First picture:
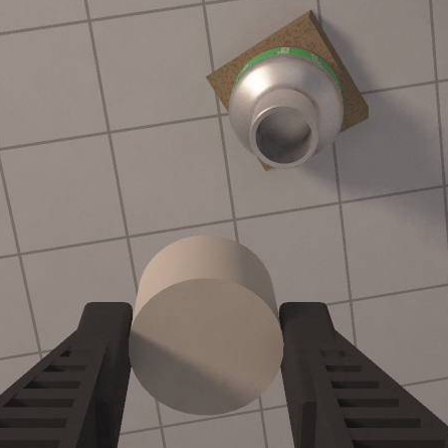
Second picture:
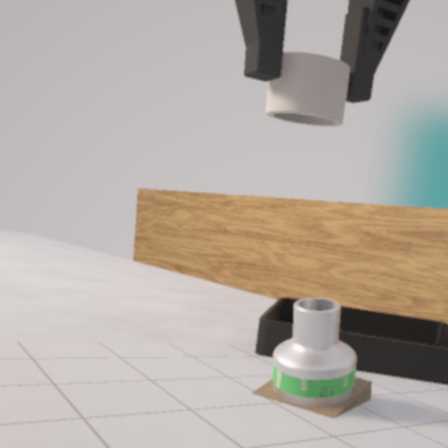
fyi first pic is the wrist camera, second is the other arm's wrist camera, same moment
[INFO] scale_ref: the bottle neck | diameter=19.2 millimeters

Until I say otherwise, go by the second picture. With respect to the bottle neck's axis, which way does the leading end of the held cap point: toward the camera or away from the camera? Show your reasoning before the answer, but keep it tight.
If it were straight, the held cap would be seen about 90° from end-on
It's seen about 97° from end-on
Its tail end leans 97 - 90 = 7° away from the camera, so its leading end points toward the camera
So: toward

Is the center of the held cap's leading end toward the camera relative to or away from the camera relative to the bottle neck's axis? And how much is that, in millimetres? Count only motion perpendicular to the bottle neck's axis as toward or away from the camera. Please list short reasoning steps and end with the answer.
The second picture: leading end at [304, 119], bottle neck at [317, 304]
The first picture: leading end at [205, 297], bottle neck at [283, 137]
Let g be the gap along the axis, d the offset away from the second picture's camera, and s the offset to the right in the second picture
s ≈ -7.6 mm
In the second picture it looks 60.4 mm out along the axis: 0.95 g + 0.31 d + 0.01 s = 60.4
In the first picture it looks 31.0 mm out along the axis: 0.35 g - 0.83 d + 0.44 s = 31.0
Solving: g = 67.8 mm, d = -12.8 mm
So: toward, 12.8 mm

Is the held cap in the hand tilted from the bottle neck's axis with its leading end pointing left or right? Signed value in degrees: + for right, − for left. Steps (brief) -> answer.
Leading end at [304, 119]
10 mm back along its center line: [308, 85]
If it were straight, that would be at [305, 84]
The difference has a component of 2.5 px right
At about 3.08 px/mm, that's 2.5 / 3.08 = 0.8 mm
Its tail end leans asin(0.8 / 10) = 5° that way, so its leading end points left
So: -5

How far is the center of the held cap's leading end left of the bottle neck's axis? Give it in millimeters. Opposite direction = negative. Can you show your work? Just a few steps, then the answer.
Leading end at [304, 119], bottle neck at [317, 304]
Gap along the axis ≈ 67.7 mm
Pushed straight on, it lands at [298, 313]
Its miss has a component of 18.9 px left
Scale that way ≈ 2.5 px/mm
Offset = 18.9 / 2.5 = 7.6 mm
So: +7.6

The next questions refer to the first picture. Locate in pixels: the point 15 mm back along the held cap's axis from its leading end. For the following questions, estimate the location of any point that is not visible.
[205, 344]

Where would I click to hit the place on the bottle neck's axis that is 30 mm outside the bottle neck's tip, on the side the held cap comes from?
[280, 182]

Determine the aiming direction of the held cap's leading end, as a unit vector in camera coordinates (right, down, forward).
[0.00, -0.24, 0.97]

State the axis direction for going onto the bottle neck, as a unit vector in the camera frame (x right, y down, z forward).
[0.13, -0.31, 0.94]

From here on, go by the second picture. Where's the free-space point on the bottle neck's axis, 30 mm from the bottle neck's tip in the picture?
[321, 229]

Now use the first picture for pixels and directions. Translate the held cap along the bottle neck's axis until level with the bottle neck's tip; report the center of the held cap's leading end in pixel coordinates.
[237, 159]
